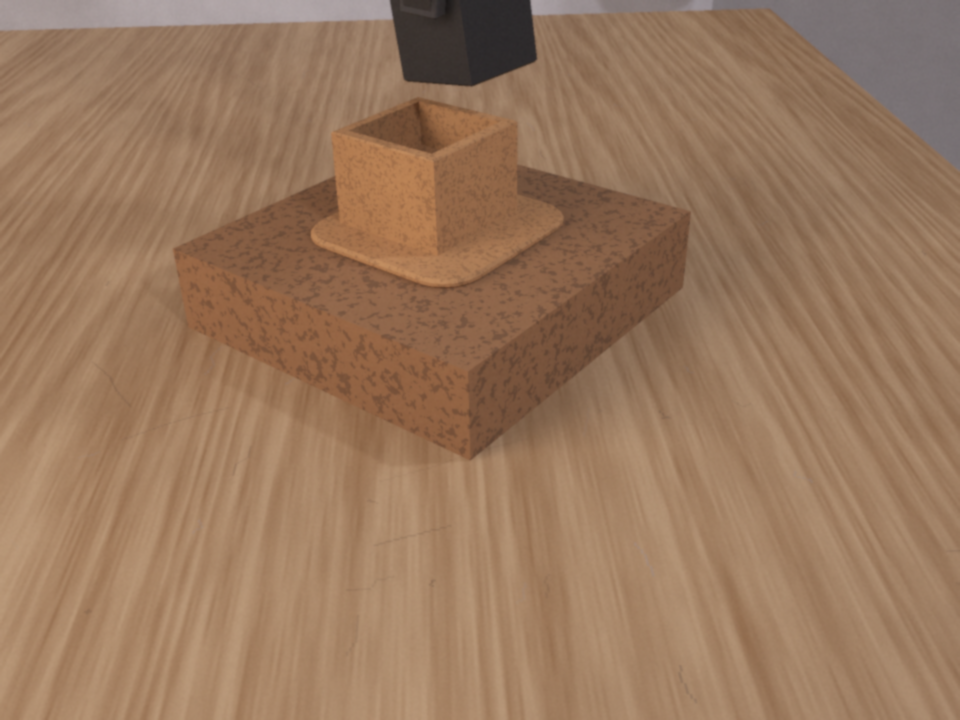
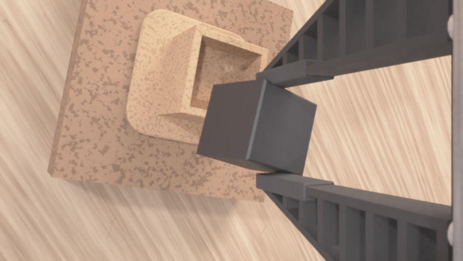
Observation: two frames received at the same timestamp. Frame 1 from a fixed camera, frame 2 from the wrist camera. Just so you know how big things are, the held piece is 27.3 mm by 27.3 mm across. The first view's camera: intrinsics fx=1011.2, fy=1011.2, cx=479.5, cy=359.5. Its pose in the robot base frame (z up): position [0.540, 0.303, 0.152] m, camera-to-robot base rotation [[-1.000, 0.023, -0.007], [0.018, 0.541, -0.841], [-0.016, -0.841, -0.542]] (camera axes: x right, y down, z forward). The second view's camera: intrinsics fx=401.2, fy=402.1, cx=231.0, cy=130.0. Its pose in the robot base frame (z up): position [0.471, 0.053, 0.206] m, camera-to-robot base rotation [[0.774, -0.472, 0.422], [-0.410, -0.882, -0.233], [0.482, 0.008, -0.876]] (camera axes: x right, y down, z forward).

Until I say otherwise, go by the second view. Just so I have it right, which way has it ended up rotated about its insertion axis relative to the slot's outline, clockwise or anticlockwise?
Clockwise
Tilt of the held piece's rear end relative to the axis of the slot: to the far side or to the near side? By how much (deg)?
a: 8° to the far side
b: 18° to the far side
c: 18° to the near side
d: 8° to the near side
a
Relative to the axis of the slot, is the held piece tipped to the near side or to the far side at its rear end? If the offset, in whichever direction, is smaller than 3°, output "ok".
far side
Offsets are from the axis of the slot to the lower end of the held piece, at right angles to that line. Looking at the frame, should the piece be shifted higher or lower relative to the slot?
Higher
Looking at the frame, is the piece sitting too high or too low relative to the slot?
Too low
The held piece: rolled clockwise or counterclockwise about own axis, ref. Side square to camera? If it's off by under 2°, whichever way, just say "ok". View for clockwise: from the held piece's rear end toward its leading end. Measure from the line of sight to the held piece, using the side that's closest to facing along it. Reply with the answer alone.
clockwise
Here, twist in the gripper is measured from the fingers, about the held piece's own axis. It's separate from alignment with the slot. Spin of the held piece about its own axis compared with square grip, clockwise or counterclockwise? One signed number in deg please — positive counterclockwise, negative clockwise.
-16
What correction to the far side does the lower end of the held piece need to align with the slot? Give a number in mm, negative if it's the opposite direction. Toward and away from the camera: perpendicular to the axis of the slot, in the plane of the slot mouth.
6.2
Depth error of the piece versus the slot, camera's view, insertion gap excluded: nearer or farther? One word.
nearer
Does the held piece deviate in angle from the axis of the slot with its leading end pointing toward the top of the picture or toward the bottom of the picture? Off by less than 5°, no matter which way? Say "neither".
neither
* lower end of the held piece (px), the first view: (470, 72)
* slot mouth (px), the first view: (425, 125)
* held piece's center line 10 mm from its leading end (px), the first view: (465, 36)
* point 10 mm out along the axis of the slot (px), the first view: (423, 90)
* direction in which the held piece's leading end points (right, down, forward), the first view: [0.14, 0.87, 0.47]
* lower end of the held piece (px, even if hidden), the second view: (230, 128)
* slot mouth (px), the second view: (227, 79)
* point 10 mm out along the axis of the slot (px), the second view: (239, 76)
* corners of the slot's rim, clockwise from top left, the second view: (202, 34), (262, 54), (251, 120), (189, 106)
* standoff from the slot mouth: 9.6 mm
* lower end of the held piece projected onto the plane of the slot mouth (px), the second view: (220, 128)
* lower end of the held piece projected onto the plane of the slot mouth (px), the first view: (471, 104)
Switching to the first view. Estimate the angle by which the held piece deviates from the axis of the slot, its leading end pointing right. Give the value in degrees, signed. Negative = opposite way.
7
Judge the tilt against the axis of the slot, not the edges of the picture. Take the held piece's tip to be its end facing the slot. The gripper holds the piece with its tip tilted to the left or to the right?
The tip is tilted to the right.
